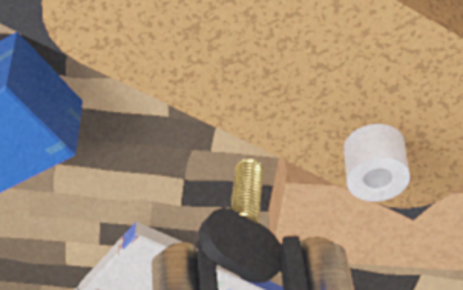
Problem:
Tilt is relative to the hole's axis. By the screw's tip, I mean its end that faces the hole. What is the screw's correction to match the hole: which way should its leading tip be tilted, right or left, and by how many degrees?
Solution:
Left, 5 degrees
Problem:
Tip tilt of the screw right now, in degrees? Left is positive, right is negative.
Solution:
-5°
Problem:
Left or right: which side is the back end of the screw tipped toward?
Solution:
Left
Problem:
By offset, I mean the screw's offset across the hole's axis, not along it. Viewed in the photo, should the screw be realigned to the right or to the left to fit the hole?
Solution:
Right
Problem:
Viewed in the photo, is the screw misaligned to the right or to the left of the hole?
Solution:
Left
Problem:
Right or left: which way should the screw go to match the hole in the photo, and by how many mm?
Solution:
Right, 18.8 mm
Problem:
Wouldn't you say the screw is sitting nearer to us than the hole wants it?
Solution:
Yes
